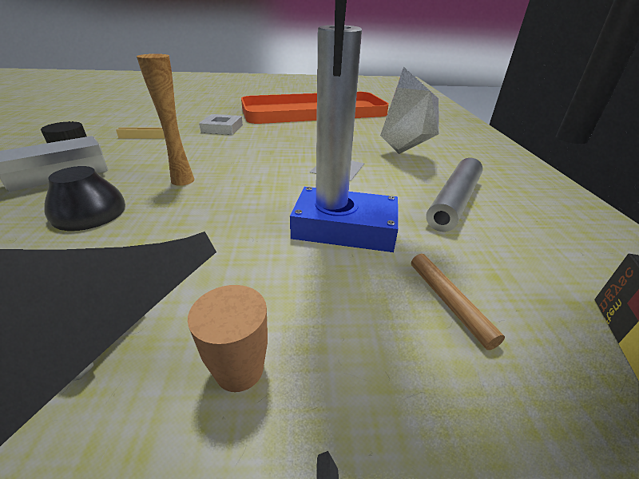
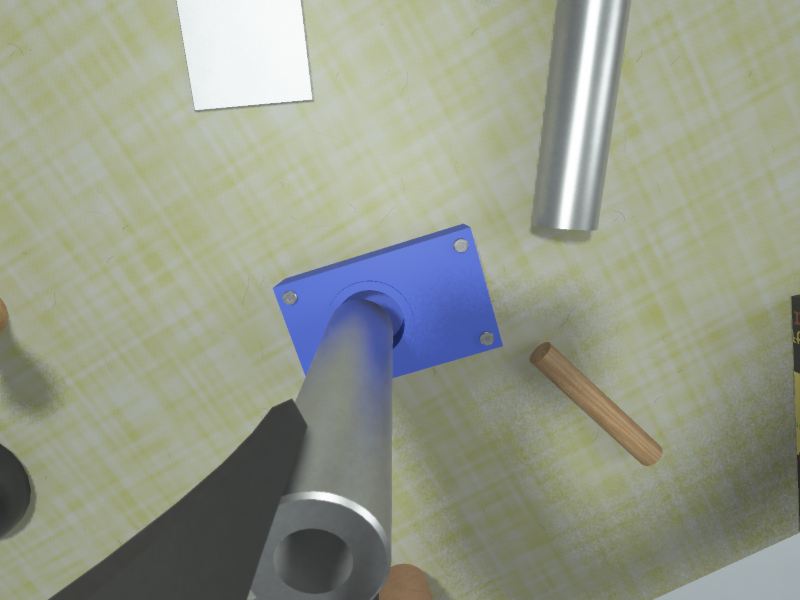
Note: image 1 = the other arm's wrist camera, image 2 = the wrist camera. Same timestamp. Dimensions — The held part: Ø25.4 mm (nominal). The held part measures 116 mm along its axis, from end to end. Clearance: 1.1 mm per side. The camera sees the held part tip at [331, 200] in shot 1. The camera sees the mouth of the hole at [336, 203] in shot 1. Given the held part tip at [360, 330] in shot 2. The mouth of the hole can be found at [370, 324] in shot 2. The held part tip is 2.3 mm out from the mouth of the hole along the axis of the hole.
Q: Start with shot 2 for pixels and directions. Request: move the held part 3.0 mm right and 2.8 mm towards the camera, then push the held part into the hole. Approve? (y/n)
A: No. Swing the held part's tail end 2 degrees towards the camera, pivoting on its tip. Then make that move, and slide it straight in.
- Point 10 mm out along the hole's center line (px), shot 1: [337, 192]
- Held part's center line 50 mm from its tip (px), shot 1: [334, 139]
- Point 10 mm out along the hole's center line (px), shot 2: [368, 331]
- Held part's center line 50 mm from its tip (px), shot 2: [349, 385]
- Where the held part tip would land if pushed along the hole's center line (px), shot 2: [360, 328]
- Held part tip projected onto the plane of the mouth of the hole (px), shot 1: [331, 203]
